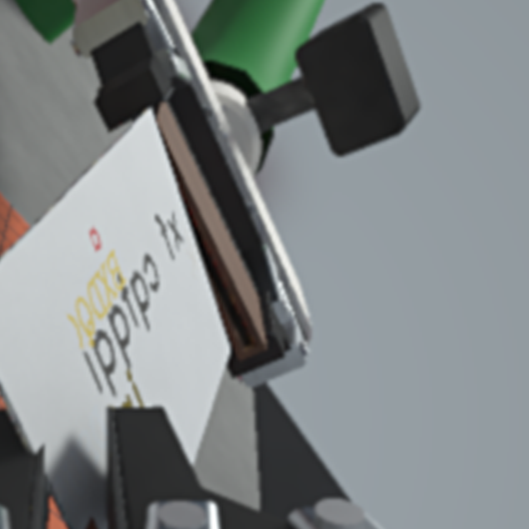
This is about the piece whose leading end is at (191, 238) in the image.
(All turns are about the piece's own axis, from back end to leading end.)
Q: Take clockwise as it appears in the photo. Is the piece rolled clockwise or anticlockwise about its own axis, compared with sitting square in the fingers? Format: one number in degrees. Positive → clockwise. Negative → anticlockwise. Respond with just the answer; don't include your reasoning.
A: -22

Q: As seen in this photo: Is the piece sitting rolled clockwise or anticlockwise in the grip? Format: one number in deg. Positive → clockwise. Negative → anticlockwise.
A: -22

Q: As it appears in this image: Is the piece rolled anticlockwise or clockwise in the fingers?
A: anticlockwise

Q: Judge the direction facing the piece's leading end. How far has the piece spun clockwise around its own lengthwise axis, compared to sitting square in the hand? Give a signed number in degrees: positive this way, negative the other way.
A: +22

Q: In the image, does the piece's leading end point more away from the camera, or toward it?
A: away
